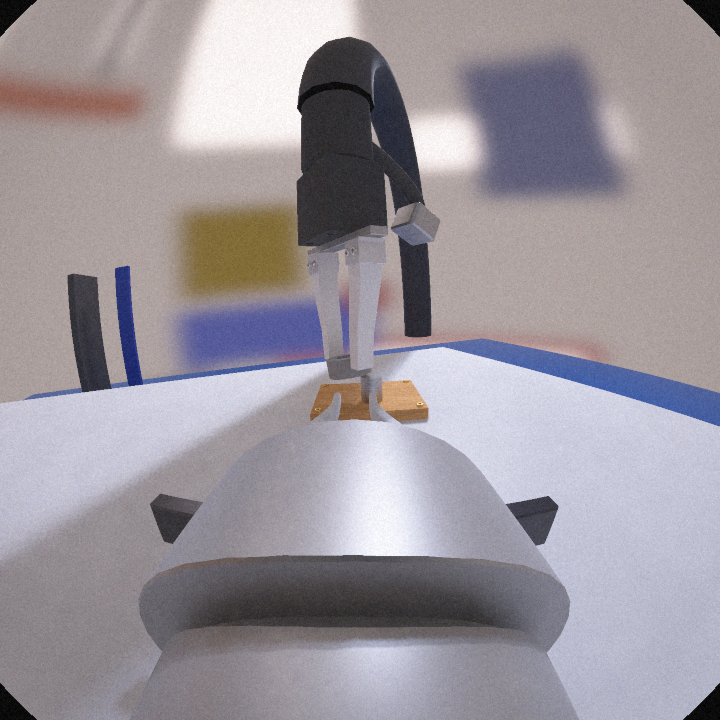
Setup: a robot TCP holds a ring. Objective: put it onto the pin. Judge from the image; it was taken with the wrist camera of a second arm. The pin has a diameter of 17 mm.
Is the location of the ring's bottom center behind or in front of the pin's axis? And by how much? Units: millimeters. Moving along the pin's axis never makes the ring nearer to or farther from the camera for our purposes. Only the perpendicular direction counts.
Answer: Can't tell exactly from this view: probably between 11.0 mm in front and 2.0 mm behind. I'd look again from closer, or from another side.

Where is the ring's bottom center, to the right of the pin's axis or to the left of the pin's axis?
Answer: left

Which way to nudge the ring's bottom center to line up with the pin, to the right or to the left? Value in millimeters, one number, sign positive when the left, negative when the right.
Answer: -15.7

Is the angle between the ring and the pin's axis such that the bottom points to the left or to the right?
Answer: right

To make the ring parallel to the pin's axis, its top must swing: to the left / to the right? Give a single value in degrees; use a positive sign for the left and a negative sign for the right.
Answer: -8

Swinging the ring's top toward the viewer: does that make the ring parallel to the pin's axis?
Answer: yes

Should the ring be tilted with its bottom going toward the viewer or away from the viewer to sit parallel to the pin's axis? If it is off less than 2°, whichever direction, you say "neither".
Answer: away
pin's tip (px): (371, 375)
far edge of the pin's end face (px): (370, 372)
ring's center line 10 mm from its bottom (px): (348, 361)
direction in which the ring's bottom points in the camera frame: [0.18, 0.97, 0.14]
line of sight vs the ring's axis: 80°
